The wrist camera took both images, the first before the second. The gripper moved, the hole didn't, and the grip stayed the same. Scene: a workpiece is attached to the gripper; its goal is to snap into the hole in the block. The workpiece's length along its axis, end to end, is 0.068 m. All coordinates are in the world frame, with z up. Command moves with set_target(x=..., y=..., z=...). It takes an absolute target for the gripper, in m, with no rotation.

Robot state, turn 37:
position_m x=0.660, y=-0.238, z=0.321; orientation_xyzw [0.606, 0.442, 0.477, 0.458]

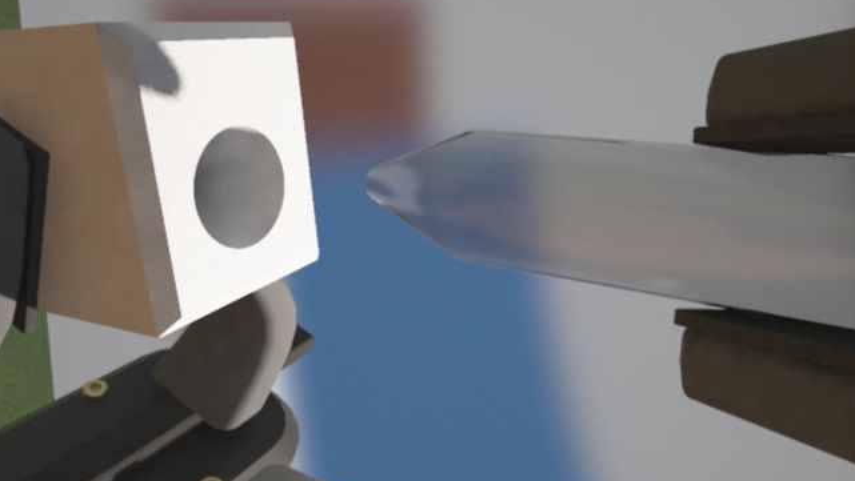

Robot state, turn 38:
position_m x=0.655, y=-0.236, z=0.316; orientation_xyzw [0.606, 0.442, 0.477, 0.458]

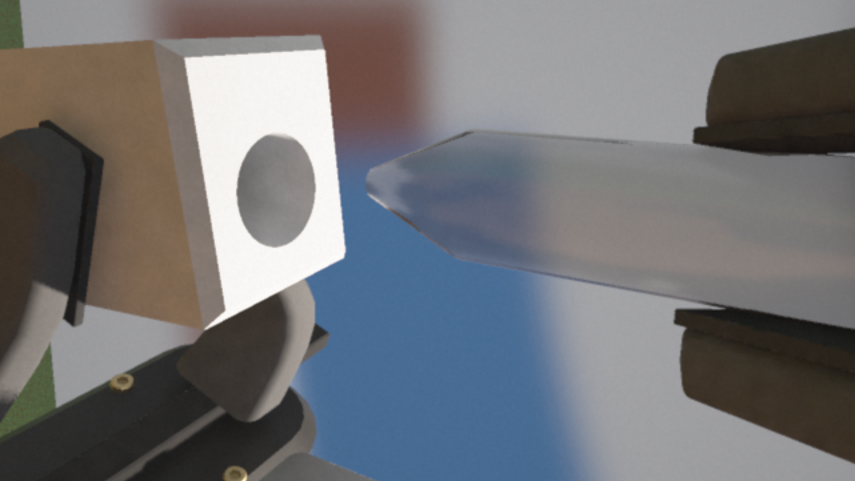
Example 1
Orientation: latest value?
[0.606, 0.442, 0.477, 0.458]
